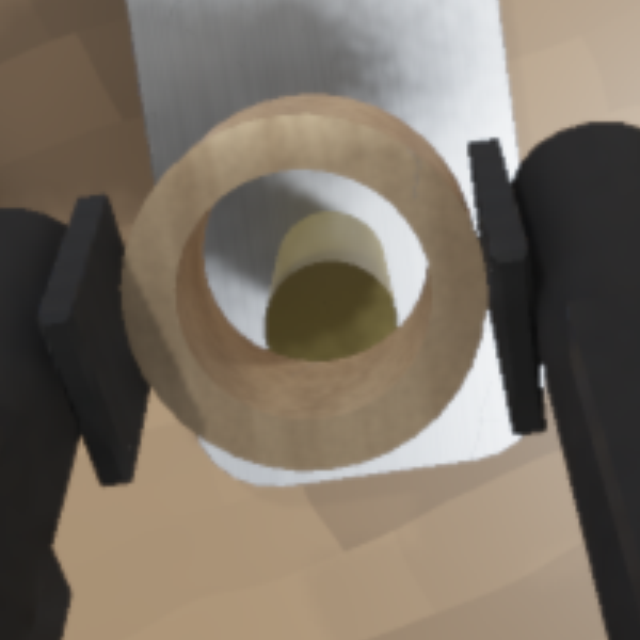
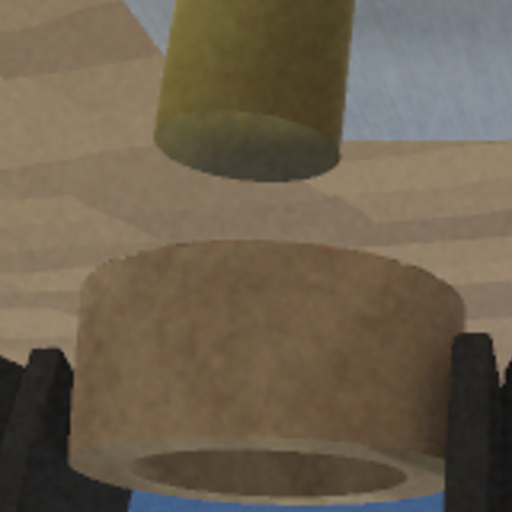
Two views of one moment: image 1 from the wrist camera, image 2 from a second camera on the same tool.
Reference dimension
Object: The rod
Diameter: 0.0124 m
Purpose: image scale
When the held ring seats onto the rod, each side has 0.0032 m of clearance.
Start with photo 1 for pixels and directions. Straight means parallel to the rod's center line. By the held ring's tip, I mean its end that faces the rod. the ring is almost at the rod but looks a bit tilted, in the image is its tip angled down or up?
its tip is angled up.
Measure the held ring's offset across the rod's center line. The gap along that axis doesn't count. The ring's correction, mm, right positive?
1 mm
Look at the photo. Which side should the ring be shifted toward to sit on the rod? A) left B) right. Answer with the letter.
B
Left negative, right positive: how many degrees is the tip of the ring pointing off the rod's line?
3.4°
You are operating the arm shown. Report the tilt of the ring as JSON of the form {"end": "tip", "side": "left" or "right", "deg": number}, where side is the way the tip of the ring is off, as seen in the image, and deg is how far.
{"end": "tip", "side": "right", "deg": 3.4}
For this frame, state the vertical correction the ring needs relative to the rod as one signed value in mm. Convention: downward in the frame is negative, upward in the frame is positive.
-9 mm
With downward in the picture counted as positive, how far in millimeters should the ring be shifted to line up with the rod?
+9 mm
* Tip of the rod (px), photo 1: (331,327)
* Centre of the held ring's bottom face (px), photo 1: (314,253)
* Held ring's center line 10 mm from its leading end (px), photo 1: (304,288)
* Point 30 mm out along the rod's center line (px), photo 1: (331,461)
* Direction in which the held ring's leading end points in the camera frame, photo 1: [0.06, -0.12, 0.99]
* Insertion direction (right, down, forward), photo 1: [0.00, -0.08, 1.00]
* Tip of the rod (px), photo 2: (246,148)
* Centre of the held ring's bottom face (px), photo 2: (272,305)
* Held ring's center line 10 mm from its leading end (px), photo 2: (268,447)
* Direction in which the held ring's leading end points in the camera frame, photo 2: [-0.04, -0.91, 0.42]
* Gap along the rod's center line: 8 mm
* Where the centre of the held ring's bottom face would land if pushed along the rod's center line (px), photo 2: (283,195)
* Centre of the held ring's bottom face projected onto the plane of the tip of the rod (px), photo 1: (316,233)
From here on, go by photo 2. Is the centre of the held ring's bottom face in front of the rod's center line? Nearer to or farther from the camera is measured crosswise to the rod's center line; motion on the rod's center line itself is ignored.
No
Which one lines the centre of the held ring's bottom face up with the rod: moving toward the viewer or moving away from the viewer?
Toward
